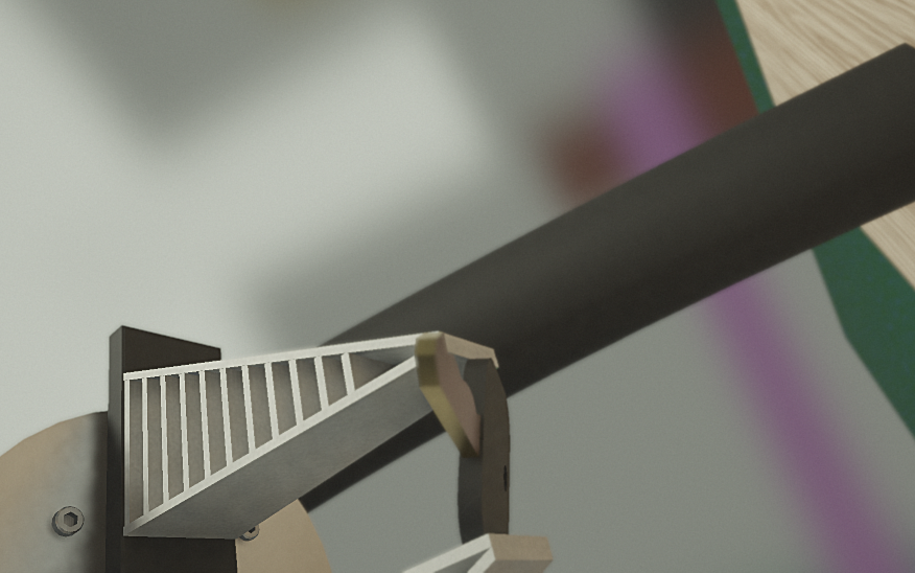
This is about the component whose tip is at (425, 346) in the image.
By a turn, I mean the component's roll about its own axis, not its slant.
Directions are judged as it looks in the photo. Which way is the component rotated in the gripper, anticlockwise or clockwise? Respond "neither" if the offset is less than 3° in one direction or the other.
clockwise
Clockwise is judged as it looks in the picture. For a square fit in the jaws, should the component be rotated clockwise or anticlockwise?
anticlockwise
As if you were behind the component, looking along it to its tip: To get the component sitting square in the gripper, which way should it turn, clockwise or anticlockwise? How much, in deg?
16° clockwise
